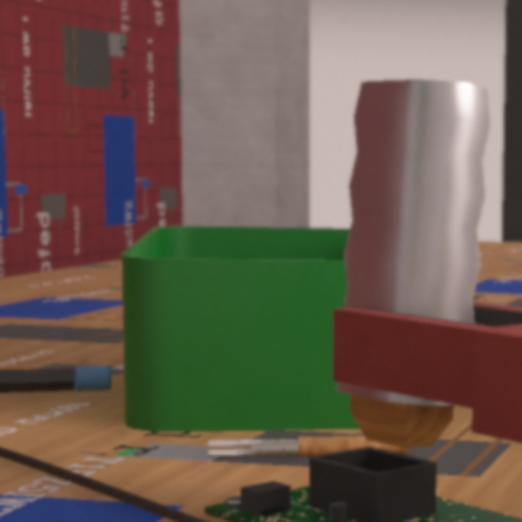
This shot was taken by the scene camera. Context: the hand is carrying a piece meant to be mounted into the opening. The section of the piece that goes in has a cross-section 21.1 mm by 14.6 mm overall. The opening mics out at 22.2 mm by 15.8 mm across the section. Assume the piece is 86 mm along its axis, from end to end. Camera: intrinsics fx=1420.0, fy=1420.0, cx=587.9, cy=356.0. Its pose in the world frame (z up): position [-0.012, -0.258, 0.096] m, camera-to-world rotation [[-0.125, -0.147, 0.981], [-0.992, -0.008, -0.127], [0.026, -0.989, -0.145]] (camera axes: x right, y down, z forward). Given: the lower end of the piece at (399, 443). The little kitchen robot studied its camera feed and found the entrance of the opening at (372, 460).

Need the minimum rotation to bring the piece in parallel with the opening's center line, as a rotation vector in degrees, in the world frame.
[-4, -4, 0]
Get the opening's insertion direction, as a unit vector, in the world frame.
[0.00, 0.00, -1.00]
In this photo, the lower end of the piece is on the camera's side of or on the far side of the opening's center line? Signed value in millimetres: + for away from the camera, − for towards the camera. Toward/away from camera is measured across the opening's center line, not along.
-7
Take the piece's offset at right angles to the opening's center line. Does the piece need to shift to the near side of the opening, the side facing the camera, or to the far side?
far
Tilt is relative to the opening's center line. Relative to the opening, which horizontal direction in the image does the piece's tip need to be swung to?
Right
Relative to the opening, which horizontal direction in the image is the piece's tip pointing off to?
Left
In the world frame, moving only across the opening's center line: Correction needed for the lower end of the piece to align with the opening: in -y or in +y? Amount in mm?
6 mm +y
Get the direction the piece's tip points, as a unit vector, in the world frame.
[-0.07, 0.06, -1.00]
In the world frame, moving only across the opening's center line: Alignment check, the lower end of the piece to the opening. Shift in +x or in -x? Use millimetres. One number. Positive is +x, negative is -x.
+7
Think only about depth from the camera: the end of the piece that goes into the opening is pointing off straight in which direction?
Toward the camera
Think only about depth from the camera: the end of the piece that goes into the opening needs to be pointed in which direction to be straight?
Away from the camera
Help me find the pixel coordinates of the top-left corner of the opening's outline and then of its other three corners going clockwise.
(318, 457), (368, 448), (427, 462), (377, 472)
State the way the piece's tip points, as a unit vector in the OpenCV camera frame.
[-0.08, 0.99, 0.07]
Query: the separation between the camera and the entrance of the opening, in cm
35.5 cm
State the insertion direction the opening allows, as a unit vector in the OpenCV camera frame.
[-0.03, 0.99, 0.14]
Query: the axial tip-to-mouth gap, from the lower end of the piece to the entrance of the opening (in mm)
6
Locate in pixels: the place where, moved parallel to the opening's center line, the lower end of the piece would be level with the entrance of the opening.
(398, 465)
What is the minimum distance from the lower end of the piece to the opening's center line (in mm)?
9
